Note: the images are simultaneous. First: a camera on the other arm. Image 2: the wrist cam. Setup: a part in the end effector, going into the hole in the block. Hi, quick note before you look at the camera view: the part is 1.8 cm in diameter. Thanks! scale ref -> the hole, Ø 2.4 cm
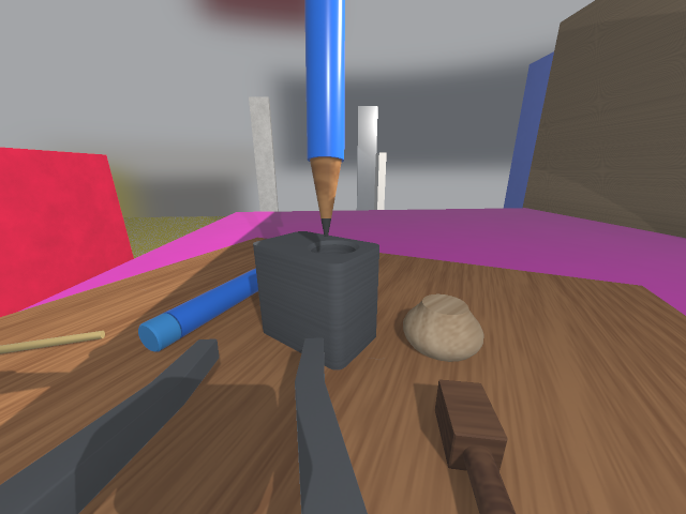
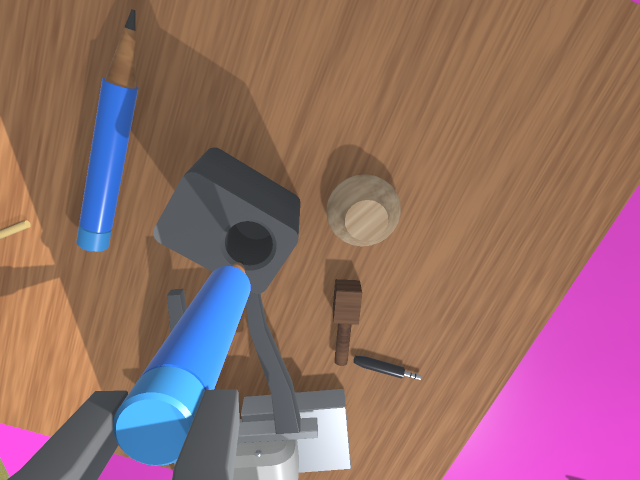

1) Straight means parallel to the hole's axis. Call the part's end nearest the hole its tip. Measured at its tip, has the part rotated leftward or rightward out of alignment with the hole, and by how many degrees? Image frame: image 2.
Rightward, 3.0°
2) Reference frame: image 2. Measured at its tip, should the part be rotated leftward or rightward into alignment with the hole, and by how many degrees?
Leftward, 3.0°
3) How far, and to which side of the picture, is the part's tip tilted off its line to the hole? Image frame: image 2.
3.0° to the right
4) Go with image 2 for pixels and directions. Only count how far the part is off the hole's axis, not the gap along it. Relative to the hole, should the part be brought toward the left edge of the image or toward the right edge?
It should be brought toward the right edge.
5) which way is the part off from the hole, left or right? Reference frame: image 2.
left
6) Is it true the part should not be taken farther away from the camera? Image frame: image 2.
Yes
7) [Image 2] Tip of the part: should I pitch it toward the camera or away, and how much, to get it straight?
Toward, 8.9°
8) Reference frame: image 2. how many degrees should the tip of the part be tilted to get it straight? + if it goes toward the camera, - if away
+8.9°
